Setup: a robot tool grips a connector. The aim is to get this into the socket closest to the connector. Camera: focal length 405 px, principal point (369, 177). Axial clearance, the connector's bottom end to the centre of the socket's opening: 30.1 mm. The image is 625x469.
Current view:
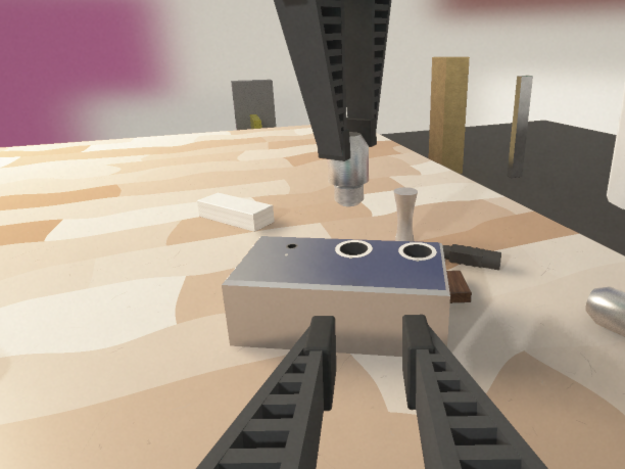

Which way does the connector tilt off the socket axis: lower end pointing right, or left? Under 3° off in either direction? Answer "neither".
neither

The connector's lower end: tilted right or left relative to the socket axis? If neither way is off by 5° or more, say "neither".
neither

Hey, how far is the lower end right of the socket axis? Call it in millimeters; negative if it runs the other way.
-2

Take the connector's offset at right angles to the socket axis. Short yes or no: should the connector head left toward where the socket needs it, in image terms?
No
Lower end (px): (349, 203)
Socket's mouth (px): (353, 248)
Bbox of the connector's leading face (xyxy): [339, 199, 359, 206]
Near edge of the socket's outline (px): (353, 255)
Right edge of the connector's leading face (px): (359, 202)
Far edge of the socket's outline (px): (353, 242)
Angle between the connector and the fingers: 4°
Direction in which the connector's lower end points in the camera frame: [0.02, 0.96, 0.28]
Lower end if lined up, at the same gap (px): (352, 202)
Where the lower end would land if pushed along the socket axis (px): (350, 249)
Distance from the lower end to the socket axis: 2 mm
